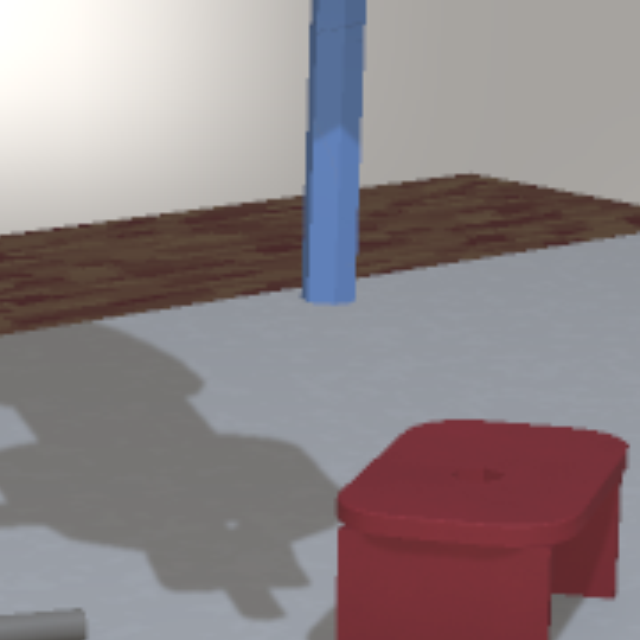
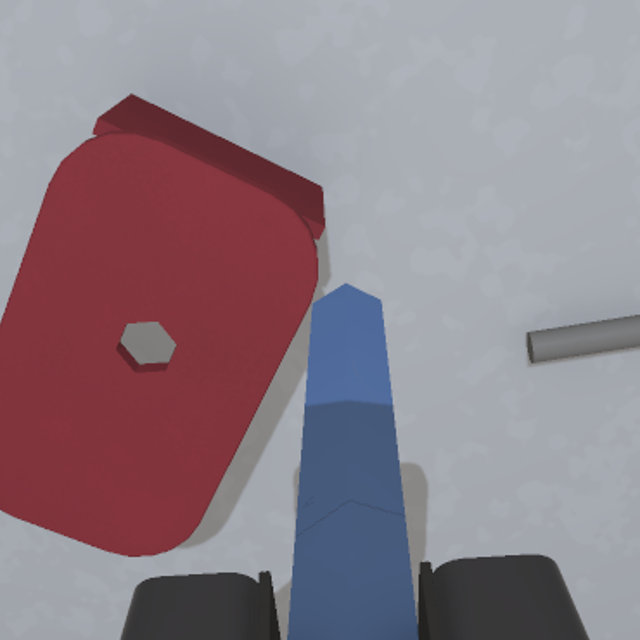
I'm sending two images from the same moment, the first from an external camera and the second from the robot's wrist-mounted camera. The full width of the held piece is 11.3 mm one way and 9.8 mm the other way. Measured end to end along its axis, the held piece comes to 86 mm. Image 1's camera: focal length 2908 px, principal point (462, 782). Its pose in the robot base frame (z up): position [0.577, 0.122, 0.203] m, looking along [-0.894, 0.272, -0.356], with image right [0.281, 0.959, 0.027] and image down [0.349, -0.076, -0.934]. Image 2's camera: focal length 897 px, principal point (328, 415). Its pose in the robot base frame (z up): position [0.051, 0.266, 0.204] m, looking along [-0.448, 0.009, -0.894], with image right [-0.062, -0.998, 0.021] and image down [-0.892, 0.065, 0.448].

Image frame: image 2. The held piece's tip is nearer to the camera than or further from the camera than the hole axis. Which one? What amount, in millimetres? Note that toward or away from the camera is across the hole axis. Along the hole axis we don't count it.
Nearer, 30.0 mm
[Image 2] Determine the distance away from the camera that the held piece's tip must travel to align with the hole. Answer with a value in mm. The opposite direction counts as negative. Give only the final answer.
30.0
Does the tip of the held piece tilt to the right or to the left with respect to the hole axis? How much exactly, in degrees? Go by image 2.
Right, 1.3 deg
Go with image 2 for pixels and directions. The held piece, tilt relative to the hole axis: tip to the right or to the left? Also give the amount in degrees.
Right, 1.3 deg
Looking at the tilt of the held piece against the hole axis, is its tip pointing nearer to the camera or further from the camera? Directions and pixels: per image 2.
Nearer
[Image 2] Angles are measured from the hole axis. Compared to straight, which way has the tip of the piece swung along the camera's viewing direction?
Toward the camera
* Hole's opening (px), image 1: (477, 475)
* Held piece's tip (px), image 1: (327, 300)
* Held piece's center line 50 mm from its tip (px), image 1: (336, 48)
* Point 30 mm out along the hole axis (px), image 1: (481, 339)
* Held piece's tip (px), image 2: (347, 320)
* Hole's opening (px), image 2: (146, 347)
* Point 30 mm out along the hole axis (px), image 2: (117, 416)
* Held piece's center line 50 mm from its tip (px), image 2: (351, 524)
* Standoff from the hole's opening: 43.6 mm
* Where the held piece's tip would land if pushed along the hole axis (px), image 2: (338, 237)
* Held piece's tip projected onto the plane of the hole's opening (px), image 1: (325, 507)
